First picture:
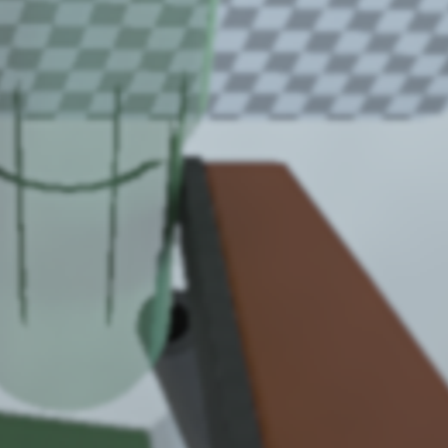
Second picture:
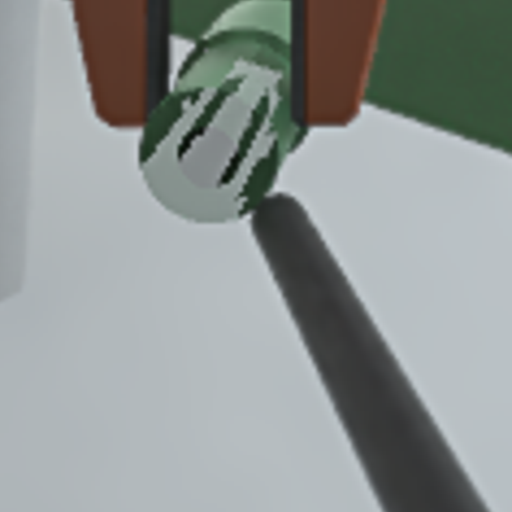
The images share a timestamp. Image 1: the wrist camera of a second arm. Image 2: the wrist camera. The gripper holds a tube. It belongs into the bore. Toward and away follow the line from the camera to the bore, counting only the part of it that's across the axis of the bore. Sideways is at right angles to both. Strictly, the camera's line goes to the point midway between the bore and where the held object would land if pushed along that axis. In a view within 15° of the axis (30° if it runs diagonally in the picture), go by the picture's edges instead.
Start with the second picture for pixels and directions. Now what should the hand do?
Swing the tube's rear end 13° left and 10° away from the camera, pivoting on its tip. Shift the tube 10.7 mm left. Then slide it straight in.
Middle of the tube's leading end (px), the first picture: (170, 321)
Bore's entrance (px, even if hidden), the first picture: (65, 307)
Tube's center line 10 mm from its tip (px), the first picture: (194, 383)
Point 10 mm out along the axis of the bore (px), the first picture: (65, 374)
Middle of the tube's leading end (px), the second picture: (278, 220)
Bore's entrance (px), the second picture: (208, 157)
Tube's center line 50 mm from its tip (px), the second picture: (368, 388)
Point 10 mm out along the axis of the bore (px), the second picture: (192, 182)
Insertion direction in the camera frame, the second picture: [0.00, -0.20, 0.98]
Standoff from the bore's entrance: 10.0 mm
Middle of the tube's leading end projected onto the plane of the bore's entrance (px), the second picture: (289, 193)
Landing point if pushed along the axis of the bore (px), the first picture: (176, 255)
